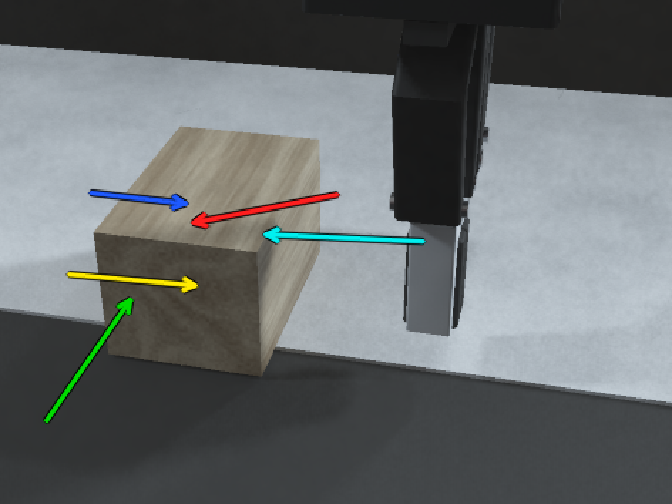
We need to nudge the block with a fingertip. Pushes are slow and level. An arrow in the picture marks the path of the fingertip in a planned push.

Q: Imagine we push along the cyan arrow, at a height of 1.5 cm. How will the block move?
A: It slides, and turns counterclockwise by about 15° (seen from above).
